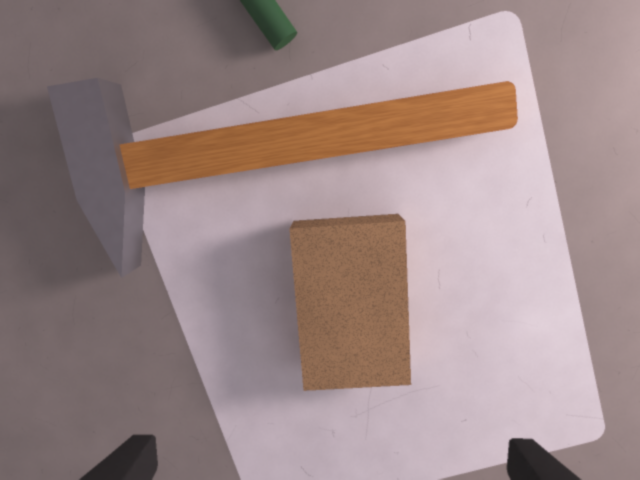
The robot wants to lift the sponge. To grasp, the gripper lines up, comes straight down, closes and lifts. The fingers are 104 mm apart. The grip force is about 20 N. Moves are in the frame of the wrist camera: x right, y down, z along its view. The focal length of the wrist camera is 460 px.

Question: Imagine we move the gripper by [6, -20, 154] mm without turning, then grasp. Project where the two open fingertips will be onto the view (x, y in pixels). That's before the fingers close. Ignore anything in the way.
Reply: [252, 308] and [416, 308]

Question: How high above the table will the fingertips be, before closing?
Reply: 10 mm

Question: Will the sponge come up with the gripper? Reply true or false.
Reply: true

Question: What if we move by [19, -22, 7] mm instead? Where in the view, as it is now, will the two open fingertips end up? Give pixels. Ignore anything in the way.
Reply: [226, 371] and [560, 374]

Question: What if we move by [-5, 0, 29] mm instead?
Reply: [170, 414] and [459, 416]

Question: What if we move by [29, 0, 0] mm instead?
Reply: [254, 450] and [606, 454]

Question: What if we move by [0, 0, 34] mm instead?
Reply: [188, 409] and [470, 411]

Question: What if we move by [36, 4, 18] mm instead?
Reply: [282, 439] and [593, 442]

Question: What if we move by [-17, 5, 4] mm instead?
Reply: [106, 459] and [445, 463]
